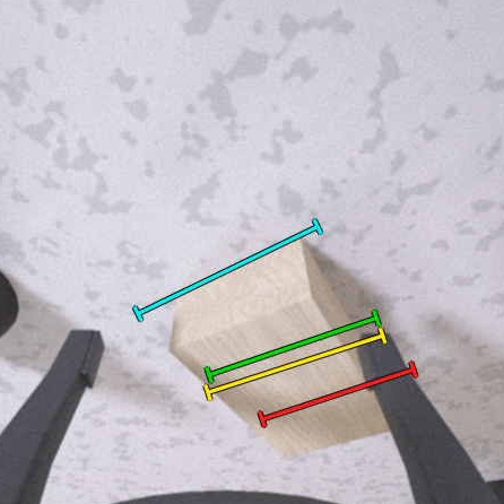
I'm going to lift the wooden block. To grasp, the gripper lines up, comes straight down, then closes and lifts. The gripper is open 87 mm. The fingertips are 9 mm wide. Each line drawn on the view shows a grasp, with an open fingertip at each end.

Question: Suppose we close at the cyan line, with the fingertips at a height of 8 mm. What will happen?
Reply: It slips out as the fingers close.
